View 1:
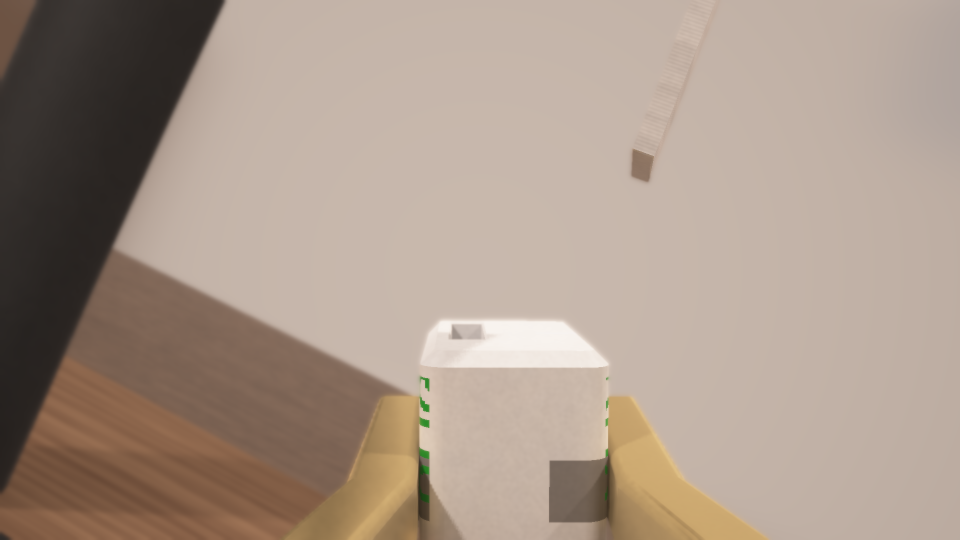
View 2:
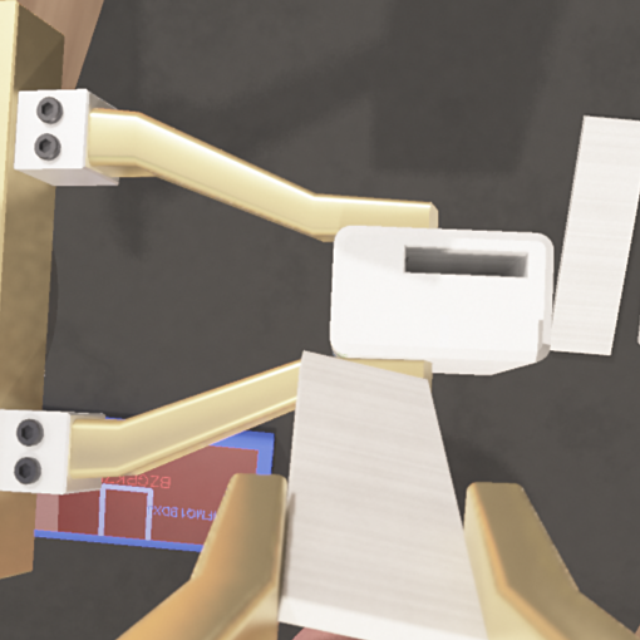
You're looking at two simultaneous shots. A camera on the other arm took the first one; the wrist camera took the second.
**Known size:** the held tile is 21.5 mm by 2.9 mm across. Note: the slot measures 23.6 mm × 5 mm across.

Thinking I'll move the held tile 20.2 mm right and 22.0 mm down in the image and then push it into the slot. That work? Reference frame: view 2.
No. That move goes the wrong way. Tilt the held tile's rear end 21 degrees up in the image, pivoting on its tip. Twist it 11 degrees counterclockwise, as seen from its rear end. Shift the held tile 20.2 mm right and 22.0 mm up in the image. Then guide it straight in.
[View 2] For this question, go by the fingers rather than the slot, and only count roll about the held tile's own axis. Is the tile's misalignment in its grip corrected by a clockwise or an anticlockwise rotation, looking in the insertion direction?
Anticlockwise
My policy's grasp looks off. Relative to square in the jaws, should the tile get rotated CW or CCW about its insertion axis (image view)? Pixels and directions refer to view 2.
CCW
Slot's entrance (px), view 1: [467, 330]
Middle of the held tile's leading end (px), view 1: [640, 168]
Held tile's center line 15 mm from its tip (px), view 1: [682, 63]
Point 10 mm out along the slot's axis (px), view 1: [467, 265]
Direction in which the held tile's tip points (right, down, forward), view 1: [-0.37, 0.93, 0.01]
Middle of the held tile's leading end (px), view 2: [363, 372]
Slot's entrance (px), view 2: [466, 262]
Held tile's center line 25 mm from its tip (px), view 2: [367, 428]
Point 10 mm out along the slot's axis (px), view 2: [472, 254]
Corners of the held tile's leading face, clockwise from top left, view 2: [303, 350], [427, 379], [423, 394], [299, 366]
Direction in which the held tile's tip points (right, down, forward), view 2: [0.00, -0.30, 0.95]
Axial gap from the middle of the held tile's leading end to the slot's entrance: 24.0 mm
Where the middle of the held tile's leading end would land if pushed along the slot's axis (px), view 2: [361, 377]
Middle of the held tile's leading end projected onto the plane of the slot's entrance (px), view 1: [638, 346]
